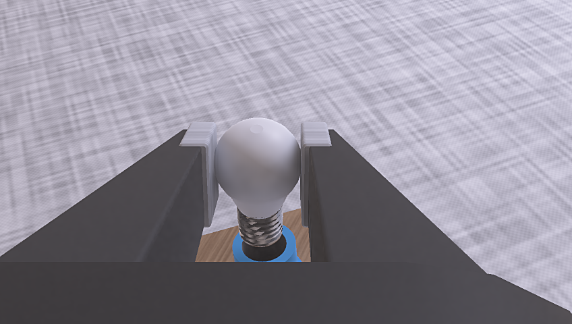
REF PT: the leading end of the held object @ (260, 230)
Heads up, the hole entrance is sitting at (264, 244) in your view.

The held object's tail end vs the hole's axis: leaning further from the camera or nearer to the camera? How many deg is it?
Nearer, 4 degrees

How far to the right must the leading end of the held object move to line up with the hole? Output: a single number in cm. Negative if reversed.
0.04

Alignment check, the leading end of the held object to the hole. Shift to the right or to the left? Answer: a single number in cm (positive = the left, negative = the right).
-0.04

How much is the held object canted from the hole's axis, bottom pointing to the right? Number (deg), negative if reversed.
-3

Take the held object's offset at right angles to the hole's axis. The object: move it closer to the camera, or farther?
Farther

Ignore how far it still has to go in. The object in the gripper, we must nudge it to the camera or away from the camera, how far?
Away from the camera, 2.3 mm.
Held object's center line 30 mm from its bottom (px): (257, 147)
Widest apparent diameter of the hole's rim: 45 px
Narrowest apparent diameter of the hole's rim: 33 px
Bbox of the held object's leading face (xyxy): [239, 214, 282, 247]
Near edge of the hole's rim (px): (266, 261)
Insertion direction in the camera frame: [0.06, 0.76, 0.65]
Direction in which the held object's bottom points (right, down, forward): [0.00, 0.72, 0.69]
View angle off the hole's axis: 43 degrees

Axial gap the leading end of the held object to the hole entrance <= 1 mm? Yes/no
No
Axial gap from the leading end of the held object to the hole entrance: 0.80 cm
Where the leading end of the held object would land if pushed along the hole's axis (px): (263, 250)
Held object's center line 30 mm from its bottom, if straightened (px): (249, 143)
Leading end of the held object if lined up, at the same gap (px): (261, 224)
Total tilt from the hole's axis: 5 degrees
